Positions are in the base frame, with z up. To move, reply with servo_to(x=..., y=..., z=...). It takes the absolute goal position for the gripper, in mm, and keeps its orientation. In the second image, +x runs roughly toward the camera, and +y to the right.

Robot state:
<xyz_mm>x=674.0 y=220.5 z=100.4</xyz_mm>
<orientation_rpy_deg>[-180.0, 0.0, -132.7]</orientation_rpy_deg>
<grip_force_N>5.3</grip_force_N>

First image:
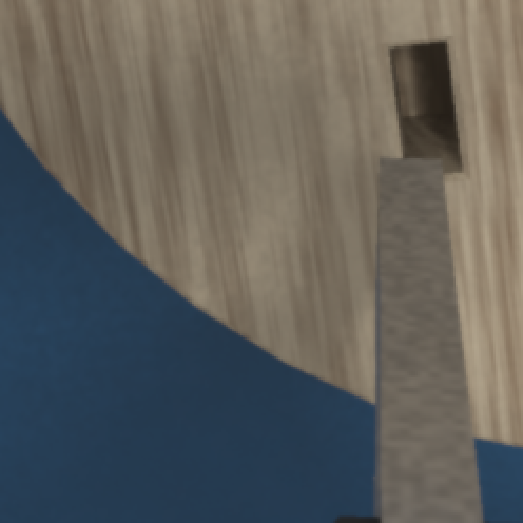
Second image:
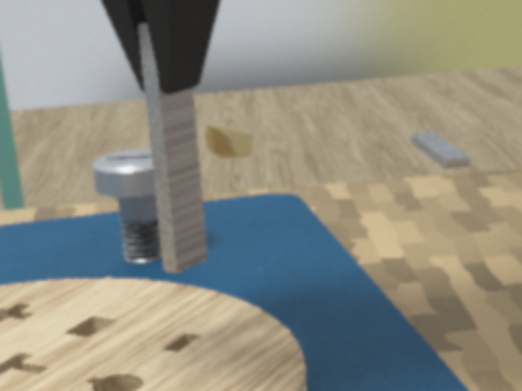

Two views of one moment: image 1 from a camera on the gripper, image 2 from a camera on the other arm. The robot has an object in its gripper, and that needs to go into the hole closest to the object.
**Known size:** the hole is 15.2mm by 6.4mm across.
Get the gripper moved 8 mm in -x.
servo_to(x=666.0, y=220.5, z=100.4)

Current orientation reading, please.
[-180.0, 0.0, -132.7]
